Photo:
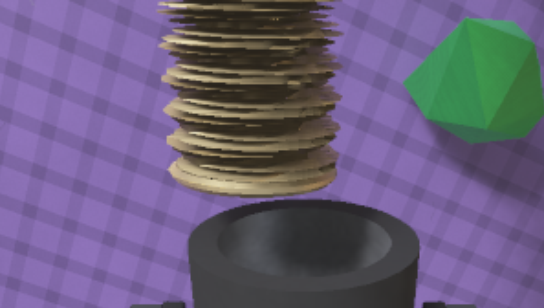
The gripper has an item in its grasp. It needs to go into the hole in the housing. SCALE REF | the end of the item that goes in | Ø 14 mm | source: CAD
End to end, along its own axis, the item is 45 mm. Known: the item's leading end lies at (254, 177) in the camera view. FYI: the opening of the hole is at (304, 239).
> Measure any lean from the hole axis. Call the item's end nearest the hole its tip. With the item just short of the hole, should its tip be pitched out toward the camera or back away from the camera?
Back away from the camera
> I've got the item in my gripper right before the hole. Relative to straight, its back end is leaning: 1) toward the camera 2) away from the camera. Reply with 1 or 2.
2
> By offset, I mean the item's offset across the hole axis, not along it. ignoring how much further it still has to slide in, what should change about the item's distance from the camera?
make it closer
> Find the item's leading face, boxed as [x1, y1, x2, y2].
[171, 158, 336, 199]
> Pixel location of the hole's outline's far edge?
(301, 208)
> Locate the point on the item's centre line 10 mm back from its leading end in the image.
(251, 38)
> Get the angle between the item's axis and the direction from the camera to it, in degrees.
77 deg
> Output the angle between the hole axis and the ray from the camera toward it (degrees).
68 deg
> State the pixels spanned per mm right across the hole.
11.7
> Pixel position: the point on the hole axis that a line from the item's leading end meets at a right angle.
(303, 181)
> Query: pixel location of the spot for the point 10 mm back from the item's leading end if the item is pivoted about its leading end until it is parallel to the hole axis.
(248, 40)
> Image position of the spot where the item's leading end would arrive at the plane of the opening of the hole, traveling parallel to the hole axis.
(257, 235)
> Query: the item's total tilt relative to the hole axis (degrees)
5 deg
